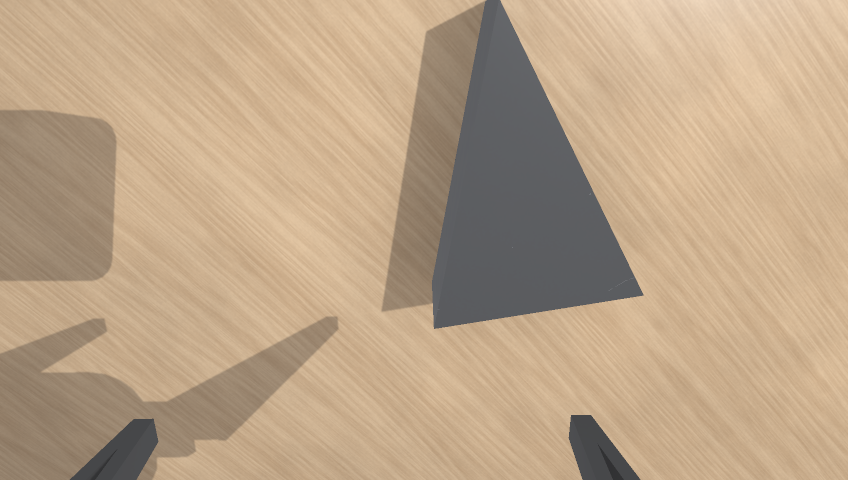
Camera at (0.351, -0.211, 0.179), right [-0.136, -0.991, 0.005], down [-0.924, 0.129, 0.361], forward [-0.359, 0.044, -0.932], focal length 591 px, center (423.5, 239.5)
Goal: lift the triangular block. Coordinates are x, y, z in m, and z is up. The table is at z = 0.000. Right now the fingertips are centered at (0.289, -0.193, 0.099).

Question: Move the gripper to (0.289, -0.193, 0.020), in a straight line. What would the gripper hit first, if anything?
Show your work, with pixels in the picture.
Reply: Path of the gripper's tip: (363, 428) to (387, 247)
Height above the table: 0.099 m to 0.020 m
After 0.069 m, a finger hits the triangular block at (511, 253).
Answer: The triangular block
